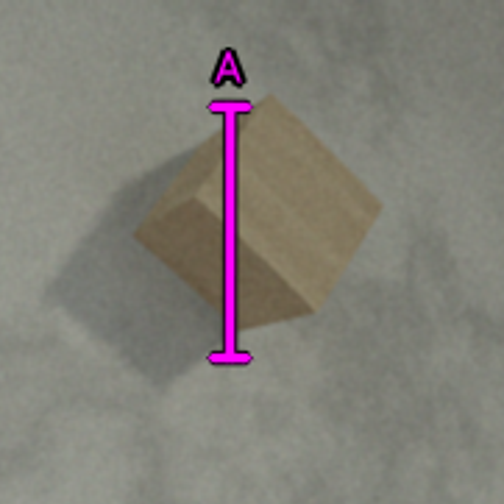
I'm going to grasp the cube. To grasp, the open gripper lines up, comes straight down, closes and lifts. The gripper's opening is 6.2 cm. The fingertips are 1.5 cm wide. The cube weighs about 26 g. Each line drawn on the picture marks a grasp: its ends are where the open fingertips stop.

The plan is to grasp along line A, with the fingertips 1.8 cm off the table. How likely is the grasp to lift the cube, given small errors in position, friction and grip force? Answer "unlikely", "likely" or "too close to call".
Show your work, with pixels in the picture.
Open fingertips: (229, 358) and (230, 106)
Way in: clear.
The fingers overlap it by 1.8 cm from their tips.
Width at the pads: 4.5 cm
Once gripped, the pads press on it about 10° from head-on.
Weight: about 26 g
Center of mass: (256, 218), 0.7 cm horizontally from the middle of where it's gripped
The pads can hold that.
Answer: likely
